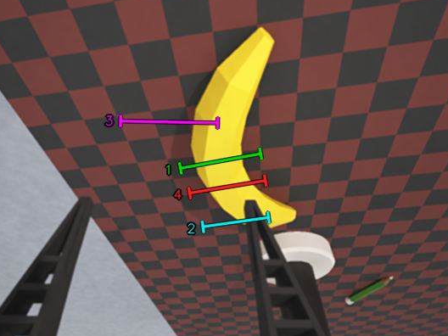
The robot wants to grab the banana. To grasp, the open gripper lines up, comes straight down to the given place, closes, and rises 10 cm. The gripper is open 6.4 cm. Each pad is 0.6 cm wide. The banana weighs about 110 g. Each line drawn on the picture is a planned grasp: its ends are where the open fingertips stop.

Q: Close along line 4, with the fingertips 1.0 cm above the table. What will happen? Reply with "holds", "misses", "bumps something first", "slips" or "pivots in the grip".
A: holds
